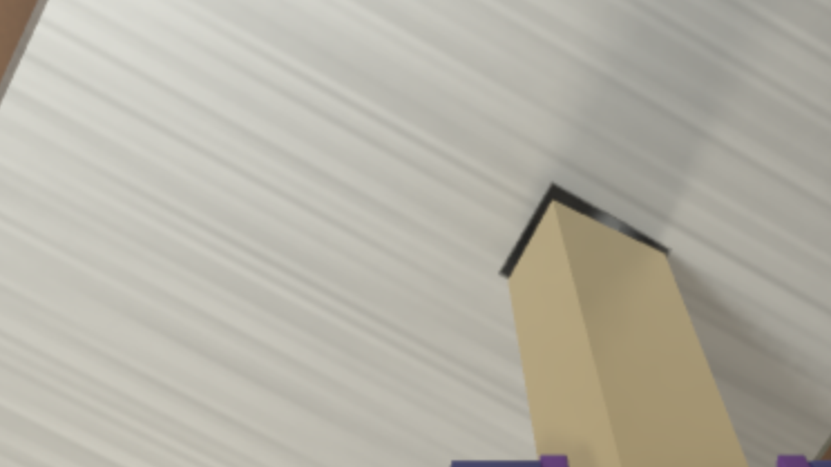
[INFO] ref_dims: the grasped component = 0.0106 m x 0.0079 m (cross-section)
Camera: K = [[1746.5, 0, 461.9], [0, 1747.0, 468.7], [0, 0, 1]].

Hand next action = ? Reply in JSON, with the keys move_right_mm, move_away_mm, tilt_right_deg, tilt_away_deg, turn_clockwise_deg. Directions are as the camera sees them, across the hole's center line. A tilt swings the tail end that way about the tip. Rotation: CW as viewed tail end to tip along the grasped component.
{"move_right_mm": 0.0, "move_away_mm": 0.2, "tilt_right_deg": -1, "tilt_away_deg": -6, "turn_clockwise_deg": 2}
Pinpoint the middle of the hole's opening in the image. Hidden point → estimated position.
(584, 261)
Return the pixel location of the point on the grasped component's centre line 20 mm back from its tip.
(614, 367)
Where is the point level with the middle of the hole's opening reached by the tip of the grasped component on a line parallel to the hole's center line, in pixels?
(583, 259)
